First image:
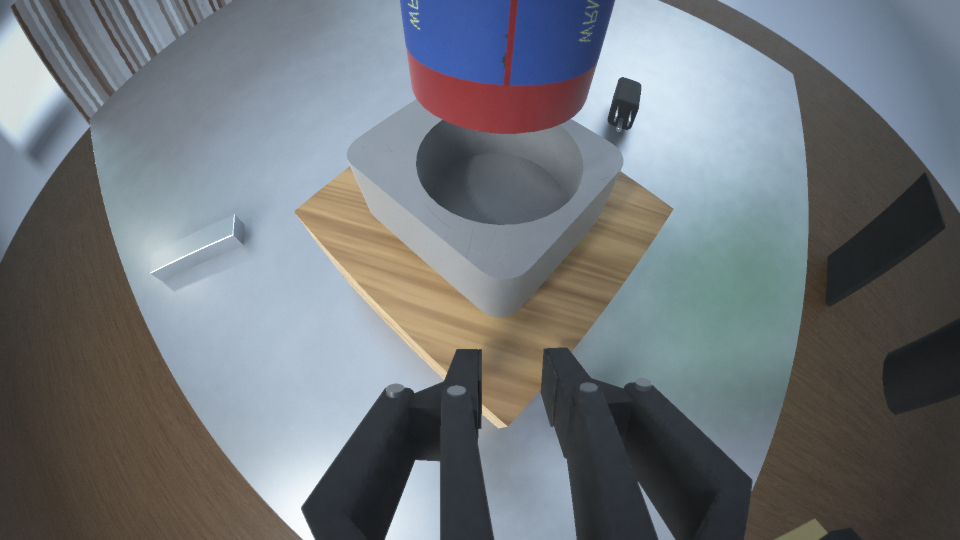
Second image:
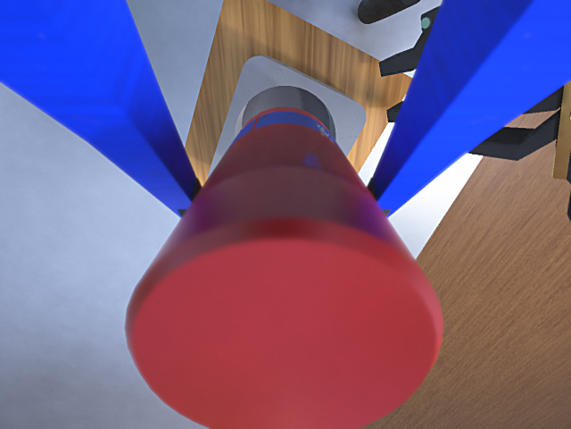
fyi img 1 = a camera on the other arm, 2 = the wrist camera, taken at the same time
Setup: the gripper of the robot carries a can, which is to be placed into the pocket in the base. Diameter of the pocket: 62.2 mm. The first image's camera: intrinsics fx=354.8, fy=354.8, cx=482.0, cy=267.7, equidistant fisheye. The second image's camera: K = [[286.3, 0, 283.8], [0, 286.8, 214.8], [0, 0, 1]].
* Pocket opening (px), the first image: (500, 155)
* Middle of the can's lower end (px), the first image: (499, 80)
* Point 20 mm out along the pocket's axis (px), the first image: (502, 113)
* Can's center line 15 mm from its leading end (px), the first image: (502, 38)
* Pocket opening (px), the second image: (285, 140)
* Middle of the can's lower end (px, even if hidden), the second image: (284, 160)
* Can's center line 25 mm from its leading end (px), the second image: (284, 177)
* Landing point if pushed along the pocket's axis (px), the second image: (285, 142)
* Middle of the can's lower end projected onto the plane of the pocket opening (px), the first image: (497, 154)

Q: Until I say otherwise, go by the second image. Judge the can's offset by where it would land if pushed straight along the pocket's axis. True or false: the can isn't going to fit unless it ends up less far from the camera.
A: True

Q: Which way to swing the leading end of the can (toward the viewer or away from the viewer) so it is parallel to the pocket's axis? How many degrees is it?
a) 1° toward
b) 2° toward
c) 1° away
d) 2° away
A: b

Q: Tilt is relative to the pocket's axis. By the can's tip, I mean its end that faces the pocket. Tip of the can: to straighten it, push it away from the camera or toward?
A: Toward

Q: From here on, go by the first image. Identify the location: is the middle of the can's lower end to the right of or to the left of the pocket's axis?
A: Left

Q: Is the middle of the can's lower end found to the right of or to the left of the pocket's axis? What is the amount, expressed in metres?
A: 0.001 m left

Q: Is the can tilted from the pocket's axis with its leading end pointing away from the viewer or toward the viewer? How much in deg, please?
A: 1° away
